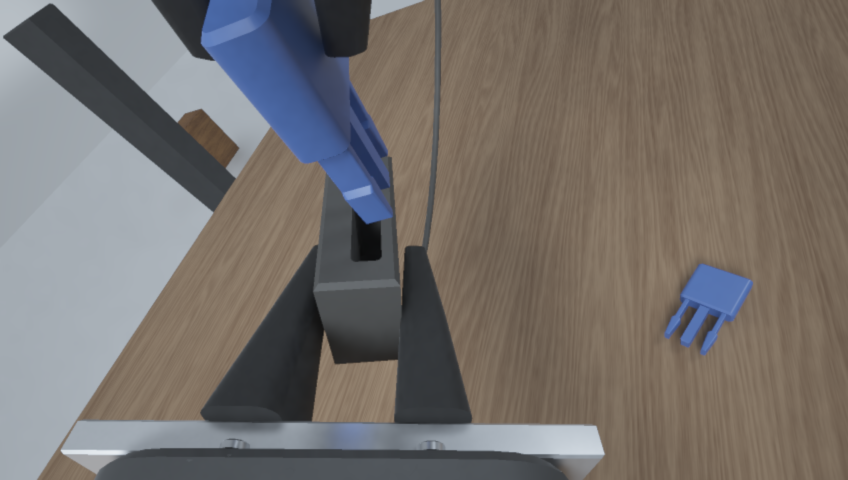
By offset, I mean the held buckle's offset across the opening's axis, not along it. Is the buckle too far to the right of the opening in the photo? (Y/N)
Y

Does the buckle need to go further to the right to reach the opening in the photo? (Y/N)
N

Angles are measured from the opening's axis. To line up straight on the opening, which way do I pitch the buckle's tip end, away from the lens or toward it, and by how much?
Toward the lens, 11°

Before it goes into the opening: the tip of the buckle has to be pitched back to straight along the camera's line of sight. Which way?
Toward the lens

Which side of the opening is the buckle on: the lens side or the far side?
the lens side

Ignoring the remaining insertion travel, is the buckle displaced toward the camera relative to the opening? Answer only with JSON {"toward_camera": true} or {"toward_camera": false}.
{"toward_camera": true}

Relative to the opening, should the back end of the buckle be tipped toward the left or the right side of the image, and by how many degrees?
Toward the right side, 19 degrees

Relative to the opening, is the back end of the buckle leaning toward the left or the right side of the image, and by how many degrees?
Toward the left side, 19 degrees

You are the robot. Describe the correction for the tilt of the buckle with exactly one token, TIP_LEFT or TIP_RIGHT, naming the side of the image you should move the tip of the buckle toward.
TIP_LEFT
